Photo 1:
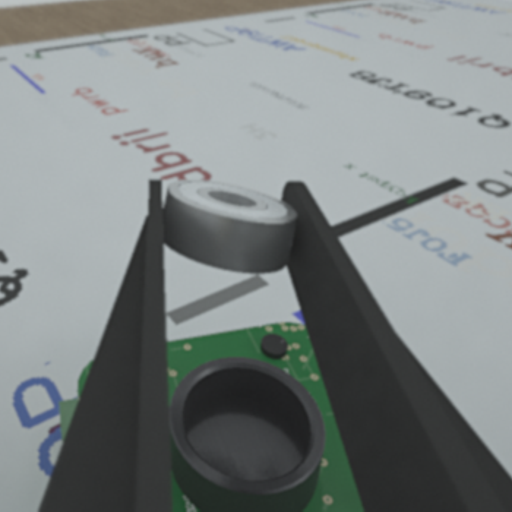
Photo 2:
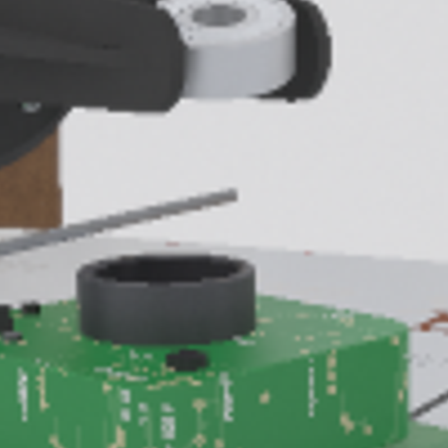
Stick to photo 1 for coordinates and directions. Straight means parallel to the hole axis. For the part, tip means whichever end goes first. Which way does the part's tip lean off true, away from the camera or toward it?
Toward
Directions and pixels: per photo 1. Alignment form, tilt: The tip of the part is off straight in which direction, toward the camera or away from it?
The tip is off straight by 17° toward the camera.
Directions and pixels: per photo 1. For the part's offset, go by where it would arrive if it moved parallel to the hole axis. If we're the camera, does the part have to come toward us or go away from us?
toward us
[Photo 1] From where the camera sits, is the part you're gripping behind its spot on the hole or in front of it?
Behind
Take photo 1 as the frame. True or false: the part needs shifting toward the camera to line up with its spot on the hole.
True
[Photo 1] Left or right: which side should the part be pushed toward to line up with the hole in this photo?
right
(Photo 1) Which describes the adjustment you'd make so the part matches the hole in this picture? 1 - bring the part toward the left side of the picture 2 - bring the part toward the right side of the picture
2
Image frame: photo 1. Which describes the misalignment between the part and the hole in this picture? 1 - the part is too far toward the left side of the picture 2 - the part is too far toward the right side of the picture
1
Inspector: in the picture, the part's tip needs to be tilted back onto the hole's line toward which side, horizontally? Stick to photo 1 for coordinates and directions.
Right
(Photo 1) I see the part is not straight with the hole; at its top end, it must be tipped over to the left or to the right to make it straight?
It must be tipped to the left.
